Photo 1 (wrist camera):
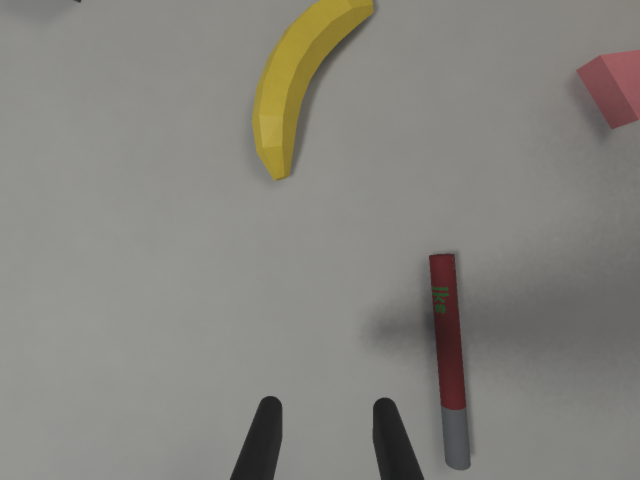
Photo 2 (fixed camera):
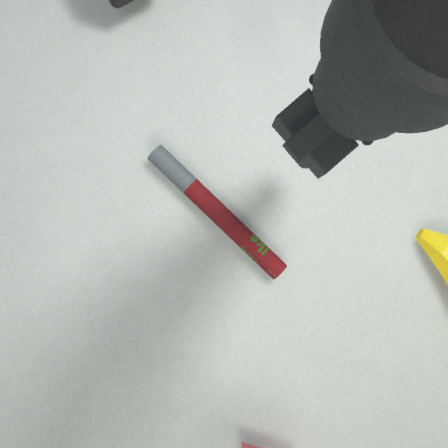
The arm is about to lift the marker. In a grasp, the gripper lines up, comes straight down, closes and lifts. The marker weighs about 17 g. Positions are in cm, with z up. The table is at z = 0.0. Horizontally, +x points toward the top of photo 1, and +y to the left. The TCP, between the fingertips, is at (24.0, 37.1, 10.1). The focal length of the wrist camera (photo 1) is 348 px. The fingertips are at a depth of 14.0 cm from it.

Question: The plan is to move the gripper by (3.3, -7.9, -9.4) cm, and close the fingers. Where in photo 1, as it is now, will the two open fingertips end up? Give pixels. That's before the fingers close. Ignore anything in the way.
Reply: (418, 294) and (473, 295)

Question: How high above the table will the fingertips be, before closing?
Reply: 0.7 cm

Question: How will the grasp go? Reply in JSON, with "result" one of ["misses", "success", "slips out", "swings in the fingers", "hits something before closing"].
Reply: {"result": "success"}

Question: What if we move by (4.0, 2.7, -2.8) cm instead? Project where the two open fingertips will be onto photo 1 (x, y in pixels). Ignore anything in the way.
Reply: (233, 306) and (308, 306)

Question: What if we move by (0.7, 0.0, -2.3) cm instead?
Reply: (289, 379) and (366, 380)
